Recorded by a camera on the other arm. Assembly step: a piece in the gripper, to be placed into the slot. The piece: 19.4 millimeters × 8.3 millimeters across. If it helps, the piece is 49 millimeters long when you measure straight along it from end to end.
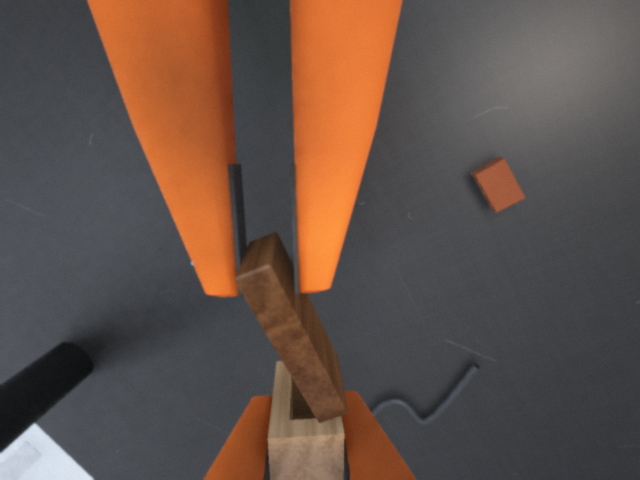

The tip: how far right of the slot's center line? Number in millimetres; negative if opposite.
7.6
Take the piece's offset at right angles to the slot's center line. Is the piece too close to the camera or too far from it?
Too close
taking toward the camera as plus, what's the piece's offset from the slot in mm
+2.2 mm
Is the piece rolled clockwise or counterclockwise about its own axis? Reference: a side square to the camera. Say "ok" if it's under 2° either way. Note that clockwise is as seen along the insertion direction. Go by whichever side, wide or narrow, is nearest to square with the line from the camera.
clockwise
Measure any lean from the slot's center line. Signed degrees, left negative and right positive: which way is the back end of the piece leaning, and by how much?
-21°
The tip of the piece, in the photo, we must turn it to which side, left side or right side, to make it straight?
left
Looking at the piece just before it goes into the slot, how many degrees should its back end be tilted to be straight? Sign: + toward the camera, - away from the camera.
-10°
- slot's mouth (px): [305, 391]
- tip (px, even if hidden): [330, 388]
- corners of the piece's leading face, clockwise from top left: [317, 368], [337, 361], [346, 413], [321, 421]
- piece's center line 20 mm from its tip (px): [304, 340]
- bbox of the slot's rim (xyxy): [289, 369, 322, 420]
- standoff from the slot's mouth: 2.8 mm
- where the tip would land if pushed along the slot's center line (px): [330, 396]
